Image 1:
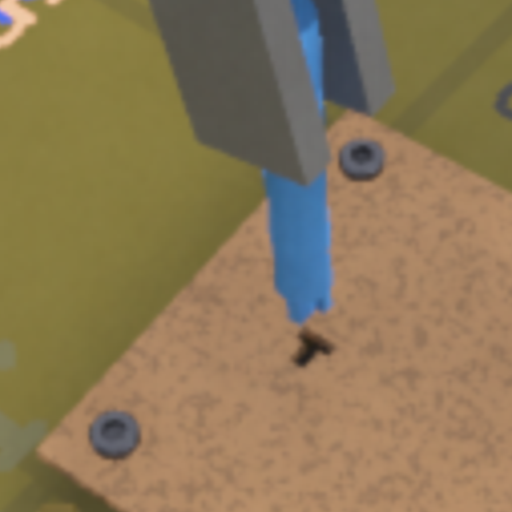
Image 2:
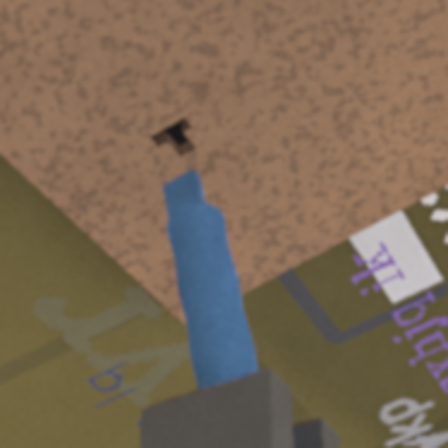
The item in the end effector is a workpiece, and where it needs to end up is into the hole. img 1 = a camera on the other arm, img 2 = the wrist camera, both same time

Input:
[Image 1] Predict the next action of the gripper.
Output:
It's lined up and straight, so push it straight in.
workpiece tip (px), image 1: (305, 310)
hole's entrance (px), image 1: (308, 350)
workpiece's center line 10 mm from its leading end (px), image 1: (300, 249)
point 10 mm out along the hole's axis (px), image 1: (304, 292)
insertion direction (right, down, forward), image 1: [0.08, 0.54, 0.84]
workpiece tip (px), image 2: (187, 187)
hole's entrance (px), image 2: (177, 140)
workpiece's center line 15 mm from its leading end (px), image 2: (211, 300)
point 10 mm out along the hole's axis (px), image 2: (192, 208)
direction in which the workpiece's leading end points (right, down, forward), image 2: [-0.20, -0.76, 0.62]
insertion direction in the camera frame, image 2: [-0.20, -0.76, 0.62]
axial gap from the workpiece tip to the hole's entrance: 7 mm
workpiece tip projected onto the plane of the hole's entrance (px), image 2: (177, 140)
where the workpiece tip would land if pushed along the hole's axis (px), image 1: (308, 350)
